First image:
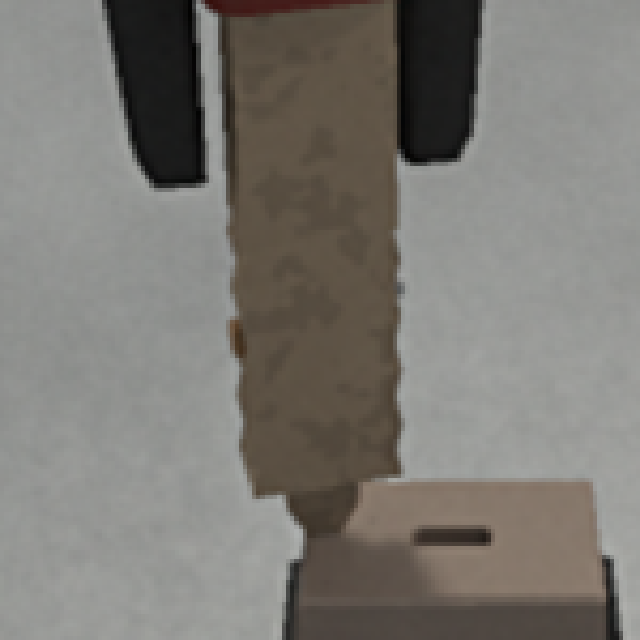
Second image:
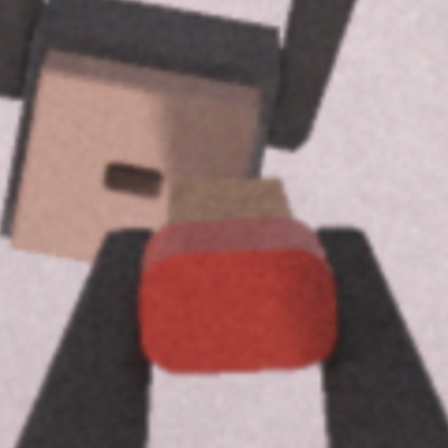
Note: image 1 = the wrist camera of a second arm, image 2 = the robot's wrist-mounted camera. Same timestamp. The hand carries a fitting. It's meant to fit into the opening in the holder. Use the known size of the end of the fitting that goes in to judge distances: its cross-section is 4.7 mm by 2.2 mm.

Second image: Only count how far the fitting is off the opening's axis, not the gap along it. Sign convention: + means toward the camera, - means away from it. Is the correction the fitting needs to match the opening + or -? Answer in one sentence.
The correction is +.
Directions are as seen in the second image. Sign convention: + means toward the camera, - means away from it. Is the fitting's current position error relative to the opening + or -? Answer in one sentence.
The error is -.
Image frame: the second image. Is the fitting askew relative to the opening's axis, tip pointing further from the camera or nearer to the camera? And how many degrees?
11° further
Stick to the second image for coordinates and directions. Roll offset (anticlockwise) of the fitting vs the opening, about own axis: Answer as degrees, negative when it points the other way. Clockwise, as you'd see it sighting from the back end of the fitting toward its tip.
13
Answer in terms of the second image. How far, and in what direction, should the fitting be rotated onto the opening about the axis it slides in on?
13 degrees clockwise
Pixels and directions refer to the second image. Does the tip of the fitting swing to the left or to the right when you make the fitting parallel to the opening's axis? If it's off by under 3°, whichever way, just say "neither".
neither
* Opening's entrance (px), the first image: (451, 535)
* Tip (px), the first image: (323, 529)
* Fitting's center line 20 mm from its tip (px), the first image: (313, 263)
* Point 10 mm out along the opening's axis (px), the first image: (450, 390)
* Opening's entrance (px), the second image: (133, 180)
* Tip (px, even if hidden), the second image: (225, 204)
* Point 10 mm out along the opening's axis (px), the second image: (126, 218)
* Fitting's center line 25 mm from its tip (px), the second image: (230, 245)
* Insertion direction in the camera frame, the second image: [0.02, -0.18, 0.98]
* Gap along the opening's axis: 0.3 mm
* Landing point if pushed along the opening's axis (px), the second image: (225, 203)
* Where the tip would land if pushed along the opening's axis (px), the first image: (323, 533)
